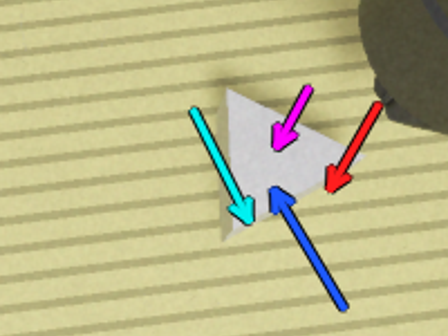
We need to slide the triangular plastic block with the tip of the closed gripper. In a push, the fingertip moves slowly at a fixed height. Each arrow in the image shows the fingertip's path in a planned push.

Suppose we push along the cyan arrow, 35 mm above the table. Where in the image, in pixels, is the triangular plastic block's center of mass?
[266, 167]

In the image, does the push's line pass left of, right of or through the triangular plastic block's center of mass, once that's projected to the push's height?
Left of it

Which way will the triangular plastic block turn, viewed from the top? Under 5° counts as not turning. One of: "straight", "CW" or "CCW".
CCW
